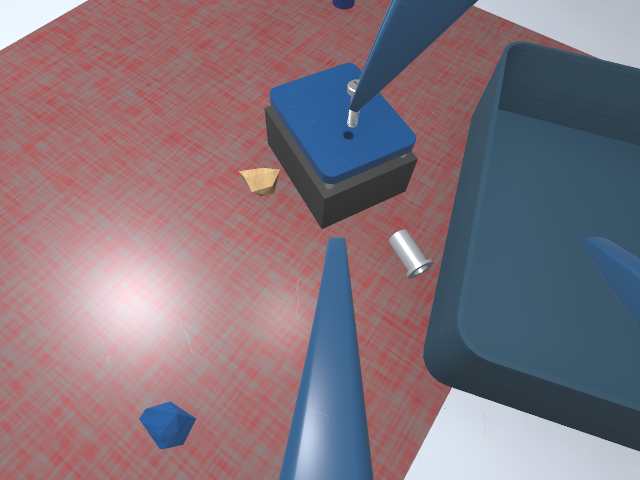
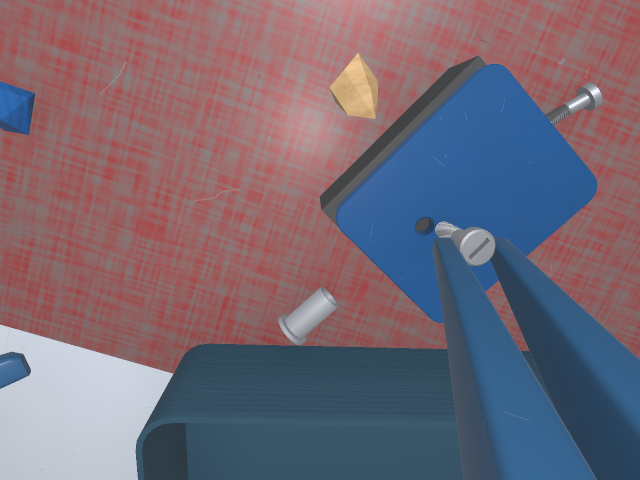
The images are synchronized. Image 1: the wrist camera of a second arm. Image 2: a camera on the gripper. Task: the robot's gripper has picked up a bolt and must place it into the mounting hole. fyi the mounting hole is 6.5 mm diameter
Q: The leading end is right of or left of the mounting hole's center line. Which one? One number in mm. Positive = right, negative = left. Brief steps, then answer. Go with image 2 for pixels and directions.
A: Leading end at (442,229), mounting hole at (425,227)
Gap along the axis ≈ 3.2 mm
Pushed straight in, it lands at (439,227)
Its miss has a component of 14.6 px right
Scale that way ≈ 2.74 px/mm
Offset = 14.6 / 2.74 = 5.3 mm
Answer: 5.3

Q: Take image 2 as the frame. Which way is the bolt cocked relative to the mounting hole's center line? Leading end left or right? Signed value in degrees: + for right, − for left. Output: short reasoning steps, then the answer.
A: Leading end at (442,229)
20 mm back along its center line: (469,243)
If it were straight, that would be at (462,244)
The difference has a component of 7.5 px right
At about 3.2 px/mm, that's 7.5 / 3.2 = 2.3 mm
Its back end leans asin(2.3 / 20) = 7° that way, so its leading end points left
Answer: -7

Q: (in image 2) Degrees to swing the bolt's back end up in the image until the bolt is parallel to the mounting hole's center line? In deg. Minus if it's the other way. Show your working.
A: Leading end at (442,229)
20 mm back along its center line: (469,243)
If it were straight, that would be at (462,244)
The difference has a component of 0.5 px up in the image
At about 3.13 px/mm, that's 0.5 / 3.13 = 0.2 mm
Its back end leans asin(0.2 / 20) = 1° that way, so its leading end points down in the image
Answer: -1
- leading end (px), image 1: (352,124)
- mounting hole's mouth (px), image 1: (349,134)
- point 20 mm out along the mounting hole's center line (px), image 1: (352,108)
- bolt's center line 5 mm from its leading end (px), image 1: (353,117)
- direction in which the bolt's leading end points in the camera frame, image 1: [-0.07, 0.58, 0.81]
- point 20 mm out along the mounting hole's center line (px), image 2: (441,241)
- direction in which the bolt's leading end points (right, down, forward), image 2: [-0.14, -0.24, 0.96]
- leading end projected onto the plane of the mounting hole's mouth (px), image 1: (351,128)

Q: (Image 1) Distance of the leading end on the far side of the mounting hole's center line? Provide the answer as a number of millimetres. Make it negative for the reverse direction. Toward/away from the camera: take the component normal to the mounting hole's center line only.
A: 5.3
